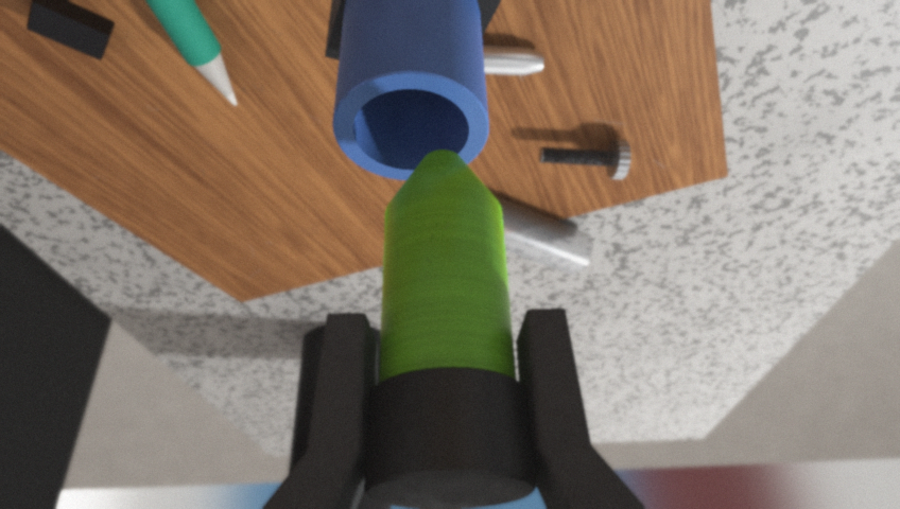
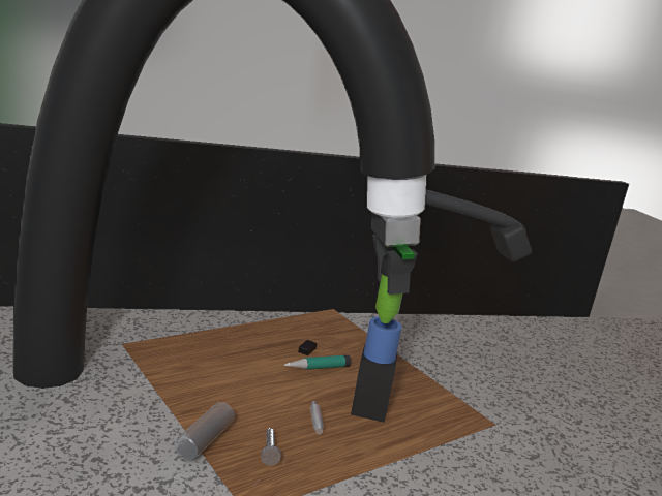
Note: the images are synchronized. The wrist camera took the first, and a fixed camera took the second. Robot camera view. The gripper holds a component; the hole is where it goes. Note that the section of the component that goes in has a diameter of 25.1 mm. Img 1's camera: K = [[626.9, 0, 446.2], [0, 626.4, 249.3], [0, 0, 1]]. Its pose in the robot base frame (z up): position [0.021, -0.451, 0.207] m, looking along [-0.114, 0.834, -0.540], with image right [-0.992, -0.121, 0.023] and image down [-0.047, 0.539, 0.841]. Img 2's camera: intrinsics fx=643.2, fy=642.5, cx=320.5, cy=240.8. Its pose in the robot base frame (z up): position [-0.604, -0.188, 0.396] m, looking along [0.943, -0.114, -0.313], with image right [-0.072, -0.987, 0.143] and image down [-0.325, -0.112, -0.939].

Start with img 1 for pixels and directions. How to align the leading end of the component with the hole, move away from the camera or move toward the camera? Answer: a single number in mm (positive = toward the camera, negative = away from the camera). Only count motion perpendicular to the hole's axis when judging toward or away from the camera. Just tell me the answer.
4.0

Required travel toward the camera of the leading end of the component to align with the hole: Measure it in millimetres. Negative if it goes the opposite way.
4.0

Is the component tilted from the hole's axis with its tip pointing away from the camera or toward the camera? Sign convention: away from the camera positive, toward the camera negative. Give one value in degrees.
-0.2

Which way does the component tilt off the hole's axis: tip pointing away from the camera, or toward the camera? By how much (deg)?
Toward, 0.2°
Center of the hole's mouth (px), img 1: (411,132)
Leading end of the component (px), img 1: (442,163)
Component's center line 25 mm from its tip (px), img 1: (444,256)
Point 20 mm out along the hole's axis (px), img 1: (410,203)
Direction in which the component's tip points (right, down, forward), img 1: [-0.02, -0.84, 0.54]
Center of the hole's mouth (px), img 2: (385,323)
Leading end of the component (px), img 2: (384,321)
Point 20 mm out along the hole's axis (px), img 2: (389,306)
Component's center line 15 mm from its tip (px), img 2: (387,308)
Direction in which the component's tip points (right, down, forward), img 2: [-0.14, 0.94, 0.31]
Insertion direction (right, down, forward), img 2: [-0.14, 0.94, 0.31]
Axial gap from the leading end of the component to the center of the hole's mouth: 5.7 mm
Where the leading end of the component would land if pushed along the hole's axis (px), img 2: (384,326)
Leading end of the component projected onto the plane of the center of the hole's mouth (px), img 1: (441,144)

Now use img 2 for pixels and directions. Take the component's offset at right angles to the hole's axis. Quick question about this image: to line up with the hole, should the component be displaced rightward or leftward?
It should be displaced rightward.
